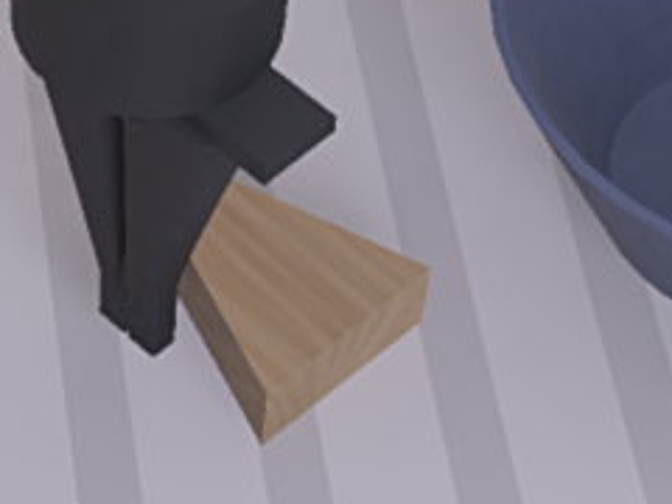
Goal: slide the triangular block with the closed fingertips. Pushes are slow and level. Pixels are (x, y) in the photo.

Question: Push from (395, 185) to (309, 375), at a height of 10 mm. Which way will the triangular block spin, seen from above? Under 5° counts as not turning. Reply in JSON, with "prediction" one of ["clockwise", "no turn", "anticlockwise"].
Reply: {"prediction": "clockwise"}
